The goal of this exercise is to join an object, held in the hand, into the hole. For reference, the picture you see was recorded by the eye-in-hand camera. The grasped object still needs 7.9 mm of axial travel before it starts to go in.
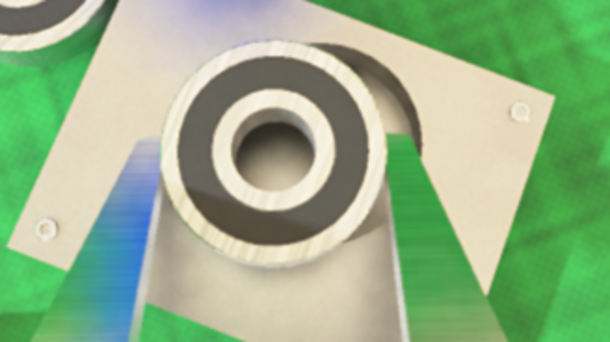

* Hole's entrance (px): x=320, y=141
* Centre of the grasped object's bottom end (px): x=275, y=160
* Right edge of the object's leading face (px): x=380, y=161
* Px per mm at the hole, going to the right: 5.3
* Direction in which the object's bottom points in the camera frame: [-0.05, 0.23, 0.97]
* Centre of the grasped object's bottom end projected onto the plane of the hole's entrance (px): x=276, y=166
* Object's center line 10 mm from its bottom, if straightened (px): x=274, y=152
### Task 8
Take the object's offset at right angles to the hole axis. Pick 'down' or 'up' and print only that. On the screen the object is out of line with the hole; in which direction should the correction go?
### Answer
up
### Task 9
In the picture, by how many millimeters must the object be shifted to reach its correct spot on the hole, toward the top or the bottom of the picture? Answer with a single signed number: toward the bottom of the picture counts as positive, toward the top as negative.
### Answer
-4.7 mm
